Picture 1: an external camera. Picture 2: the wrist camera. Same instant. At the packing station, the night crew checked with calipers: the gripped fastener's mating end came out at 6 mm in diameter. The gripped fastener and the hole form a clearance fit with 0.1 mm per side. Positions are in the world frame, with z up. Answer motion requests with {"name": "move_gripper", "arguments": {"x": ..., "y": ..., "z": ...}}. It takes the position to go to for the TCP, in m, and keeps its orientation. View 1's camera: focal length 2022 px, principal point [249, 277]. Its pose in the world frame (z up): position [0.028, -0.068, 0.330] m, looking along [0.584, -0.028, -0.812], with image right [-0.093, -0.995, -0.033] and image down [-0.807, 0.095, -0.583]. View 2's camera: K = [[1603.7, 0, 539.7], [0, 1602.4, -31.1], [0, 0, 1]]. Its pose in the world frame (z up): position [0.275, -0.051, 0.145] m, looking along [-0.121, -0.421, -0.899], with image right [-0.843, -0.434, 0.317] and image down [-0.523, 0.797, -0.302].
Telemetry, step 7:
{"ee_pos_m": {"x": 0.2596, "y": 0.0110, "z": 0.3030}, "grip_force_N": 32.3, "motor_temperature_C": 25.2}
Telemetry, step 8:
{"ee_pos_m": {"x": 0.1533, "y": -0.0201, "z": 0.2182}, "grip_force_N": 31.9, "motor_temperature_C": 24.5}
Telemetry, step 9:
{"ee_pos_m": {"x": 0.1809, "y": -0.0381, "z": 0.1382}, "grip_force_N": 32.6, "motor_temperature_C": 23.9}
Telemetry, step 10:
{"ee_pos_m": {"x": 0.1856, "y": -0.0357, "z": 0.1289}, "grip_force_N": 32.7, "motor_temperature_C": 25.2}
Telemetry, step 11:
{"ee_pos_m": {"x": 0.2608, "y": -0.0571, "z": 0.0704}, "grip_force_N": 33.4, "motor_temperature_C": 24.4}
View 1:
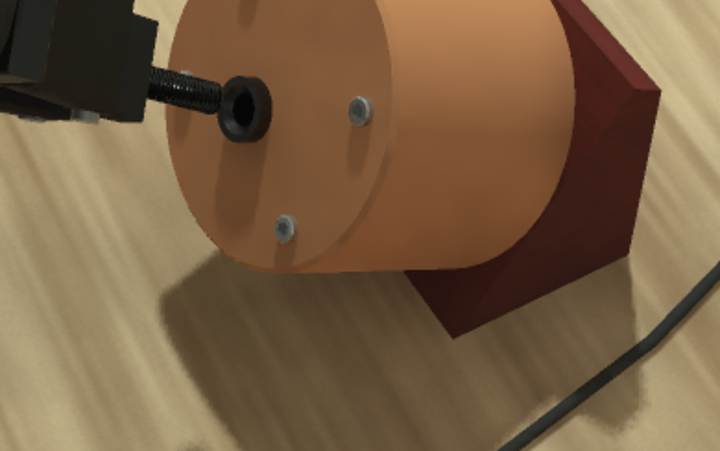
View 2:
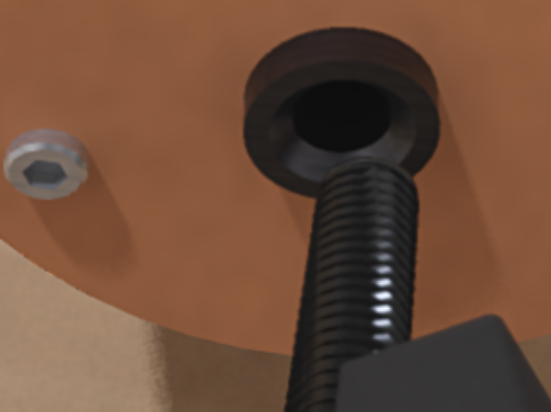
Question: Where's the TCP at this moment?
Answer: {"x": 0.2608, "y": -0.0571, "z": 0.0704}

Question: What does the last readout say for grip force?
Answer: 33.4 N

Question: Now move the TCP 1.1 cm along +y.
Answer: {"name": "move_gripper", "arguments": {"x": 0.2608, "y": -0.0461, "z": 0.0704}}

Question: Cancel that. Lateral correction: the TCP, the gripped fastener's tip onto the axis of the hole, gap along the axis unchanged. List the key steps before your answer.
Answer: Now at {"x": 0.2608, "y": -0.0571, "z": 0.0704}
Move by {"x": 0.0001, "y": 0.0017, "z": -0.0023}
x: 0.2608 + 0.0001 = 0.2609
y: -0.0571 + 0.0017 = -0.0554
z: 0.0704 - 0.0023 = 0.0681
=> {"name": "move_gripper", "arguments": {"x": 0.2609, "y": -0.0554, "z": 0.0681}}
